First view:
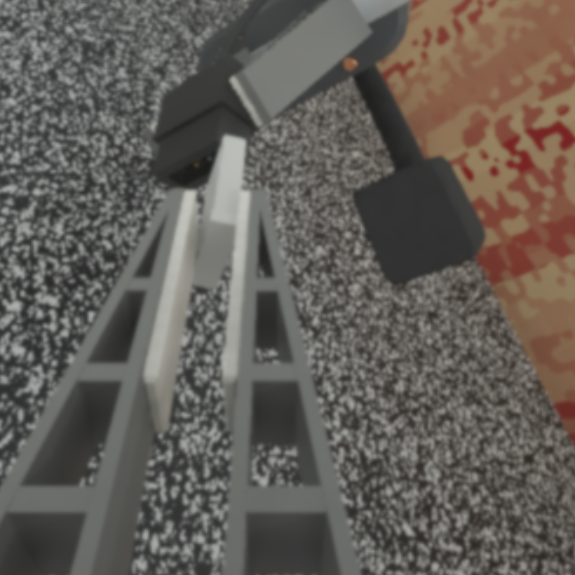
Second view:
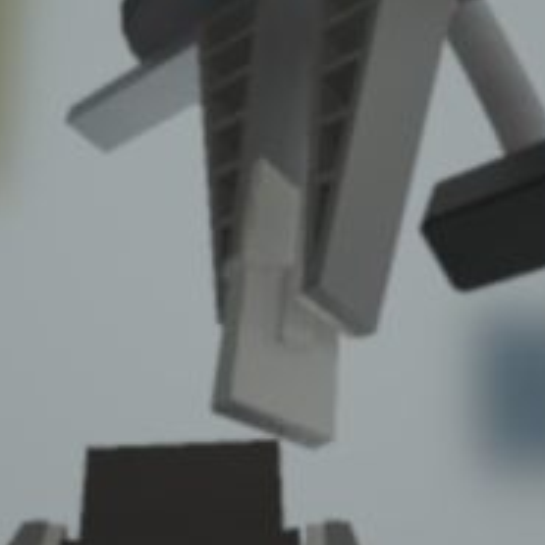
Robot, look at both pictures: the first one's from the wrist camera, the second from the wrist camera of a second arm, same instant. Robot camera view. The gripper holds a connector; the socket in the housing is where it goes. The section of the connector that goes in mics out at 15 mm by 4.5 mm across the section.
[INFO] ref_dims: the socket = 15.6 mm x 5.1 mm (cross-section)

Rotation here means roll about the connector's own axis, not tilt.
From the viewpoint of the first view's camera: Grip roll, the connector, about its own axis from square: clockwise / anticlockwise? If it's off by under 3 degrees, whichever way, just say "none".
Clockwise
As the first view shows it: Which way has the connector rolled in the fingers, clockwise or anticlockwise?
Clockwise
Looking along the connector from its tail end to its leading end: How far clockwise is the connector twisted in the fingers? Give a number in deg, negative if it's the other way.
17
